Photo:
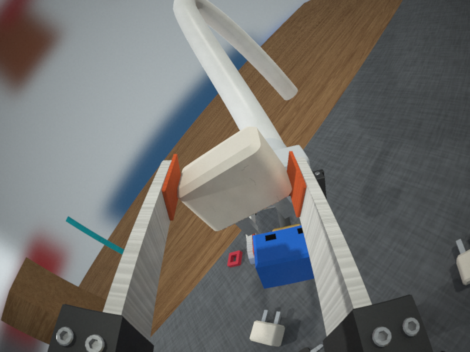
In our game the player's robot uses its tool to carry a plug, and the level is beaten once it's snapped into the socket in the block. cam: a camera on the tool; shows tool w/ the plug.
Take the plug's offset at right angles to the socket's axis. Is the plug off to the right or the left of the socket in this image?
The left
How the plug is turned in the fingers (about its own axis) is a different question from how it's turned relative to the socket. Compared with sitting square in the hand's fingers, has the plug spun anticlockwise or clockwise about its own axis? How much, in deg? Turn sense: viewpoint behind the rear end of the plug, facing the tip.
0°
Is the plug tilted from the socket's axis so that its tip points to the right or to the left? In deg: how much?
20° right
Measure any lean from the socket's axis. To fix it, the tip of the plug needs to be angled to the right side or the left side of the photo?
It needs to be angled to the left side.
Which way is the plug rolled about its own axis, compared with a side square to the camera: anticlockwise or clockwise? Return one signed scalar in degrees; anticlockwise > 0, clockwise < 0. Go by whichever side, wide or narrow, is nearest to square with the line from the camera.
-23
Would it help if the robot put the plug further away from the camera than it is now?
Yes
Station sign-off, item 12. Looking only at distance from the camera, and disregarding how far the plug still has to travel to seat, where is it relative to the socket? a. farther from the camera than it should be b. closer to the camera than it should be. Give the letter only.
b
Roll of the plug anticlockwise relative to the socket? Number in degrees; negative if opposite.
0
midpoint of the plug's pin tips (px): [271, 223]
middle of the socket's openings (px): [286, 233]
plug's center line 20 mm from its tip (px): [250, 199]
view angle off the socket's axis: 39°
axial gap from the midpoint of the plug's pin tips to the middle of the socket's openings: 34 mm
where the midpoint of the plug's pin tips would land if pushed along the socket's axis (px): [280, 258]
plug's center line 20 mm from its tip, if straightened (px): [264, 195]
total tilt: 20°
